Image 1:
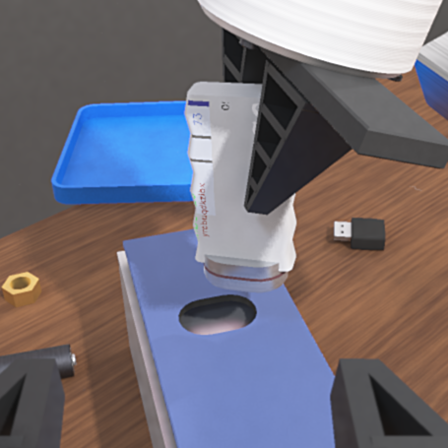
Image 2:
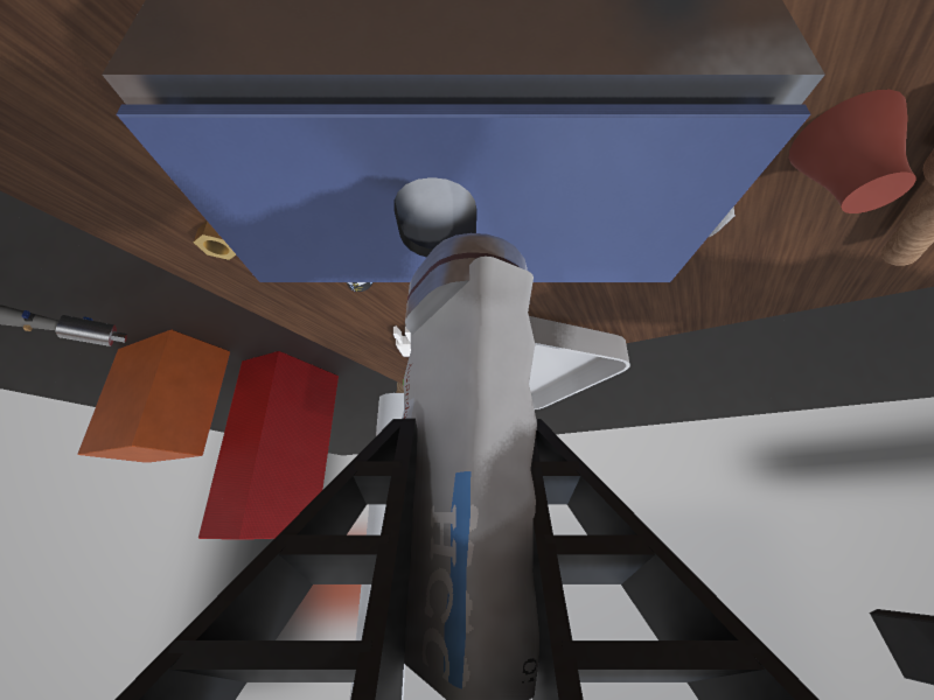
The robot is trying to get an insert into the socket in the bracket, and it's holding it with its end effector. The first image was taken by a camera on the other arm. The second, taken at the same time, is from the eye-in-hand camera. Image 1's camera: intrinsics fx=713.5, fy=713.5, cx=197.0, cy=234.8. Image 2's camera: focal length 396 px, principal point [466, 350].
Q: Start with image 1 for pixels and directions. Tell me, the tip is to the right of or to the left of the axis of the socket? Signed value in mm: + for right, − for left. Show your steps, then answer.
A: Tip at [245, 275], socket at [217, 313]
Gap along the axis ≈ 20.5 mm
Pushed straight in, it lands at [246, 322]
Its miss has a component of 28.5 px right
Scale that way ≈ 2.87 px/mm
Offset = 28.5 / 2.87 = 9.9 mm
So: +9.9
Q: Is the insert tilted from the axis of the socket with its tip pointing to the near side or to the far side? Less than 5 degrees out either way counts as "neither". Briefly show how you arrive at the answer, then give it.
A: Tip at [245, 275]
50 mm back along its center line: [241, 134]
If it were straight, that would be at [244, 137]
The difference has a component of 3.4 px to the far side
At about 1.54 px/mm, that's 3.4 / 1.54 = 2.2 mm
Its tail end leans asin(2.2 / 50) = 3° that way, so its tip points to the near side
So: neither
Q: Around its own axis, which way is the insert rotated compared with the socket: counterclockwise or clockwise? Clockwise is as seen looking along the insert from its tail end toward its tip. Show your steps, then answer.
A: Across its tip, its midline runs from [208, 270] to [285, 279]
Matched to the socket, that would run from [207, 282] to [283, 268]
So it's rolled about 30° clockwise
So: Clockwise
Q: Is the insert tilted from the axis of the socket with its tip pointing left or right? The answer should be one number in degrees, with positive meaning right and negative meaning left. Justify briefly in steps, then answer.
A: Tip at [245, 275]
50 mm back along its center line: [241, 134]
If it were straight, that would be at [244, 137]
The difference has a component of 2.6 px left
At about 3.44 px/mm, that's 2.6 / 3.44 = 0.8 mm
Its tail end leans asin(0.8 / 50) = 1° that way, so its tip points right
So: +1
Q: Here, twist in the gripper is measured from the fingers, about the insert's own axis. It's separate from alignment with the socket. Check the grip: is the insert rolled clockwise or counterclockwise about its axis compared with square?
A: Clockwise
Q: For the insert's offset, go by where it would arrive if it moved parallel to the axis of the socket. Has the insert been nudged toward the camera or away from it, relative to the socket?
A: Toward it
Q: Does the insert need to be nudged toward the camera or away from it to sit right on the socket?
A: Away from it
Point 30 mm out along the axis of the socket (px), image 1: [214, 243]
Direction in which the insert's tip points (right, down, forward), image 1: [0.06, 0.85, 0.52]
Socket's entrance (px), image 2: [436, 223]
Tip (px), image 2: [465, 274]
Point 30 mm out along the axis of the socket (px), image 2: [432, 335]
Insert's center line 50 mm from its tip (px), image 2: [450, 551]
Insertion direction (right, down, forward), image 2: [0.00, -0.91, 0.40]
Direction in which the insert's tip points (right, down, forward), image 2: [0.05, -0.92, 0.40]
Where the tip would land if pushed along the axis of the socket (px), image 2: [465, 197]
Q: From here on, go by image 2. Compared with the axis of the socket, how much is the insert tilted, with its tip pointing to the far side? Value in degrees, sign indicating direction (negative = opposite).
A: 0
